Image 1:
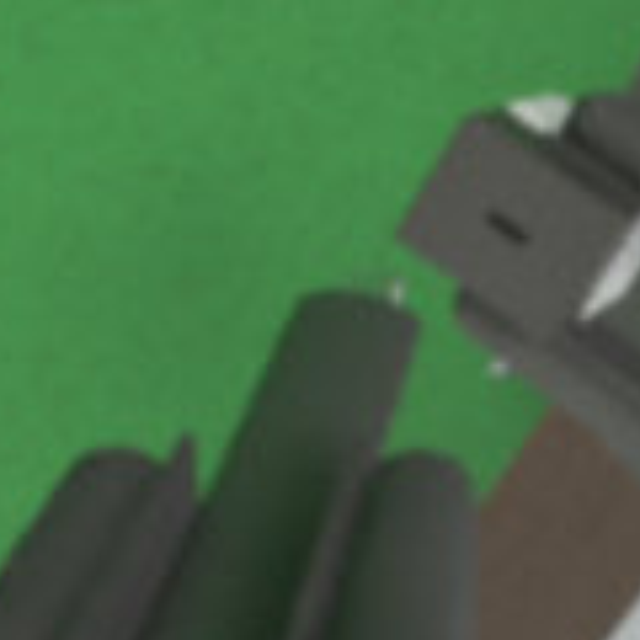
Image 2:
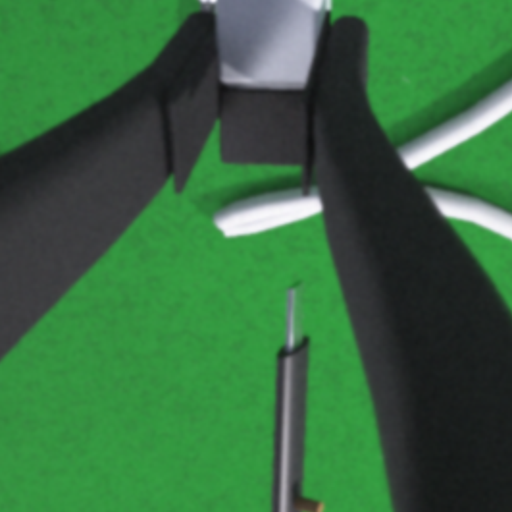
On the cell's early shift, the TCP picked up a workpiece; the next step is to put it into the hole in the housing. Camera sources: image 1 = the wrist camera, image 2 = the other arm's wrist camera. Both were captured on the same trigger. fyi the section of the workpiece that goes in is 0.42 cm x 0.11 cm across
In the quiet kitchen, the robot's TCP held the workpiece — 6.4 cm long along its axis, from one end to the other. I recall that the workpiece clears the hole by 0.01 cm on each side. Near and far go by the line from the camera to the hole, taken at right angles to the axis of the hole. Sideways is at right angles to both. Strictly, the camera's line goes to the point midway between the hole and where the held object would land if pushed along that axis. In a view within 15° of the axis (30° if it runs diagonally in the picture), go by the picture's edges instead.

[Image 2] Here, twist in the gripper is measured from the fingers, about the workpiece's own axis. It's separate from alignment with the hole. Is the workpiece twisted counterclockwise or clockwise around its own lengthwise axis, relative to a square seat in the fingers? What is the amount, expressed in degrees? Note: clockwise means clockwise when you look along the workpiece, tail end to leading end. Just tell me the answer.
Clockwise, 11°

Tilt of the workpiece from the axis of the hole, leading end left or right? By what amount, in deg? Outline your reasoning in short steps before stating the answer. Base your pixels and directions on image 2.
Leading end at (296, 284)
30 mm back along its center line: (288, 481)
If it were straight, that would be at (296, 445)
The difference has a component of 8.5 px left
At about 6.32 px/mm, that's 8.5 / 6.32 = 1.3 mm
Its tail end leans asin(1.3 / 30) = 2° that way, so its leading end points right
=> Right, 2°

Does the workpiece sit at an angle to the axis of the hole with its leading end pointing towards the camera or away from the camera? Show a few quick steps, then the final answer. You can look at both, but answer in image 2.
Leading end at (296, 284)
30 mm back along its center line: (288, 481)
If it were straight, that would be at (296, 445)
The difference has a component of 41.2 px towards the camera
At about 5.29 px/mm, that's 41.2 / 5.29 = 7.8 mm
Its tail end leans asin(7.8 / 30) = 15° that way, so its leading end points away from the camera
=> Away

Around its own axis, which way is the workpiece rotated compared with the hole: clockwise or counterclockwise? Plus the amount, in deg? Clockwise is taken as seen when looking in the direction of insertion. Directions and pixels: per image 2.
Counterclockwise, 21°

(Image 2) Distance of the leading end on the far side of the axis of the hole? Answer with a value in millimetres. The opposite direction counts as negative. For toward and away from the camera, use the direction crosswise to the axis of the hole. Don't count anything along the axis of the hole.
1.7

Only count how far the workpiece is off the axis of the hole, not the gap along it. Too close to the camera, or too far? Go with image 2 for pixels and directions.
Too far.

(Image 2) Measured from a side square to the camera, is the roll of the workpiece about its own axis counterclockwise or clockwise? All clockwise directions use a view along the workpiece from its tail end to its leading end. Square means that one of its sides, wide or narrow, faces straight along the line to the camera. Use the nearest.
Counterclockwise
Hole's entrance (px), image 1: (507, 228)
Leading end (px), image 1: (374, 276)
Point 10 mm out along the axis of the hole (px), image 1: (473, 242)
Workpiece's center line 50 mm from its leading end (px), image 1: (263, 559)
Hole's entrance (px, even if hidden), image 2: (278, 141)
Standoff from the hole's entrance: 24.8 mm
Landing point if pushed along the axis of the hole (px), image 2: (295, 136)
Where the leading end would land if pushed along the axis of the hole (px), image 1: (473, 236)

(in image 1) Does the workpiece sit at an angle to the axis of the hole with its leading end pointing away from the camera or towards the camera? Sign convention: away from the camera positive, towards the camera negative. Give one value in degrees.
9
